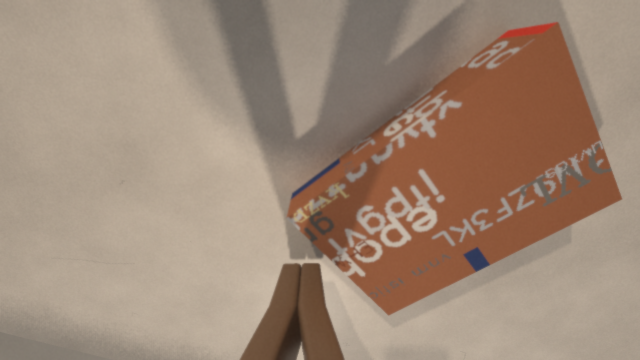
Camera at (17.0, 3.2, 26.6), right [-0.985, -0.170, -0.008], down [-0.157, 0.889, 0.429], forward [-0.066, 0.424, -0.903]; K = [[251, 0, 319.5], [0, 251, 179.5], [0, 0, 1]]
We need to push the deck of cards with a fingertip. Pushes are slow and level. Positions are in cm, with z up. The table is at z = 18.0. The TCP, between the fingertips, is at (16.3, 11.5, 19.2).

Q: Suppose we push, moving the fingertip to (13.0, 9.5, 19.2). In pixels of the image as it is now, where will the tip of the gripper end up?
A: (397, 258)

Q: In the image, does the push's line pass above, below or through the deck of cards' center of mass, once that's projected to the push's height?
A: Below it

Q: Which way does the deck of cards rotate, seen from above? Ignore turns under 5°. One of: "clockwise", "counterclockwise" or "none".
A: counterclockwise

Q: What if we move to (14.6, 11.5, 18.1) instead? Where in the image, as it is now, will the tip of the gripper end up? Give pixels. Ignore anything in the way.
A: (342, 270)
